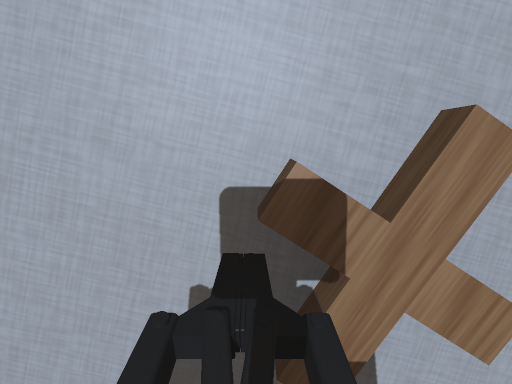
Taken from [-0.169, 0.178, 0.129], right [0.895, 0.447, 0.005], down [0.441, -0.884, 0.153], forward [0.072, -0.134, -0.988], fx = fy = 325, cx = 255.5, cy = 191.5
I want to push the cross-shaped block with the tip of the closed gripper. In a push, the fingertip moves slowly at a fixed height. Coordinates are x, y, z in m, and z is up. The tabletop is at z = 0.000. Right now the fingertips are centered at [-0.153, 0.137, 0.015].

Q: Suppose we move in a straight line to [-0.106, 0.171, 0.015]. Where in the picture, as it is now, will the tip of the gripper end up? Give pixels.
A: [403, 236]

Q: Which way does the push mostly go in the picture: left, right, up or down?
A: right

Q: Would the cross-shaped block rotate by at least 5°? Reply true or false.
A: true

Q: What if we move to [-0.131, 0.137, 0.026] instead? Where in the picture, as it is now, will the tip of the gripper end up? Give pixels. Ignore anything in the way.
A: [302, 303]
